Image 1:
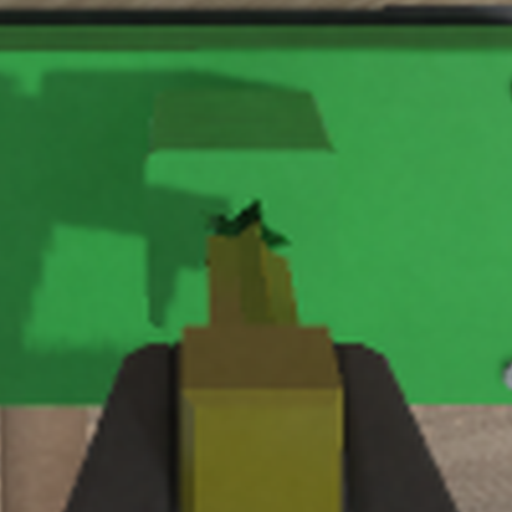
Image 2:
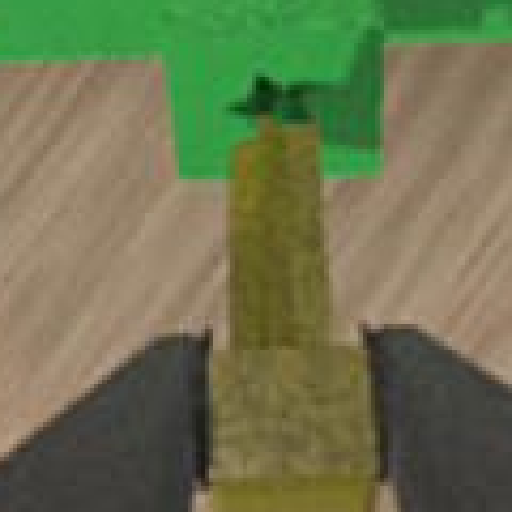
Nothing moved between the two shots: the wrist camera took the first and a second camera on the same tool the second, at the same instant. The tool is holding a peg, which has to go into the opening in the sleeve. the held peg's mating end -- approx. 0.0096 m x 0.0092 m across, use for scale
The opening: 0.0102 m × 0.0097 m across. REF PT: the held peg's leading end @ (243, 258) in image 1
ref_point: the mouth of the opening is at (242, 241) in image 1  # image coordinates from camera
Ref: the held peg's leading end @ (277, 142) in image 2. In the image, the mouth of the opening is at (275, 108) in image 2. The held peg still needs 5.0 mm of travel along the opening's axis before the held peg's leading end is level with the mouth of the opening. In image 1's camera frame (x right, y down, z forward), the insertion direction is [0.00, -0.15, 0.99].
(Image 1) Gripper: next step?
It's lined up and straight, so slide it straight in.
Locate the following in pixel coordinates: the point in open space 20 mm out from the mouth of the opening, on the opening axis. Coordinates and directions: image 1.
(249, 318)
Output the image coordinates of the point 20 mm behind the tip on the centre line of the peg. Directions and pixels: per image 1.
(251, 342)
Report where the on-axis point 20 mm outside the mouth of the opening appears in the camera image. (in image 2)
(282, 259)
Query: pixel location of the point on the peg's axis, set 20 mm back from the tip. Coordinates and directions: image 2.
(284, 302)
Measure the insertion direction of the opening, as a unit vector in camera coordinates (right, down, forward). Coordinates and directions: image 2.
[-0.02, -0.69, 0.73]
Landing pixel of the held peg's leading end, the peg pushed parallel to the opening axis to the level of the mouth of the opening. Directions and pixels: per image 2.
(275, 108)
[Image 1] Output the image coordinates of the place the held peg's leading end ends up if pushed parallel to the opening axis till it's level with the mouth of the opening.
(242, 241)
